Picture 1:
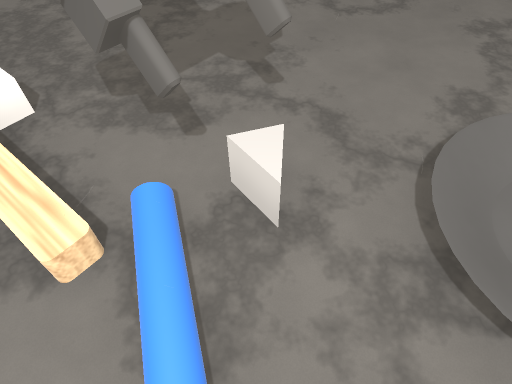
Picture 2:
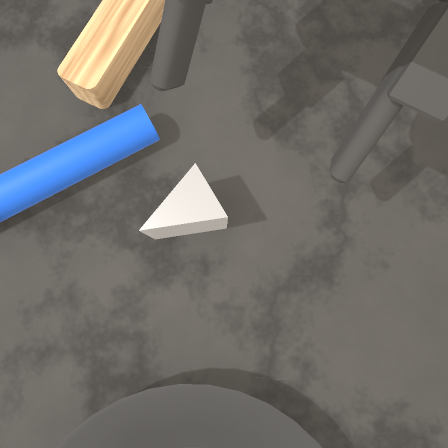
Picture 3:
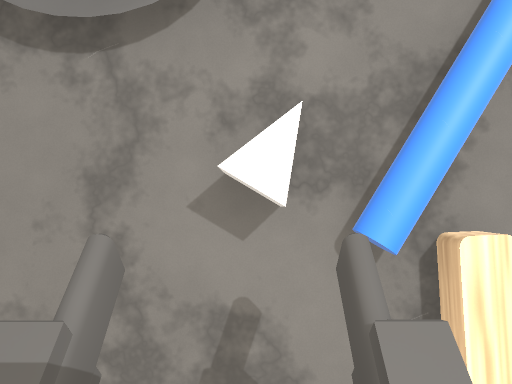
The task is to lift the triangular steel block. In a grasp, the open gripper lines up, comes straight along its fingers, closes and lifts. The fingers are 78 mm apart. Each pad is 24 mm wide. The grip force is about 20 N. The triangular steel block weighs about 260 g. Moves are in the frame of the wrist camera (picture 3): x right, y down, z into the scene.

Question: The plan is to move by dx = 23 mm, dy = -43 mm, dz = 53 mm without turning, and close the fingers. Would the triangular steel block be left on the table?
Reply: No

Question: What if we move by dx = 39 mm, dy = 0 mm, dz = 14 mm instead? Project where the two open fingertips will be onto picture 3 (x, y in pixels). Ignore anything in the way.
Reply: (230, 246) and (428, 245)

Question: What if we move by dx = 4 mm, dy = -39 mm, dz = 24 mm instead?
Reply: (149, 150) and (334, 149)
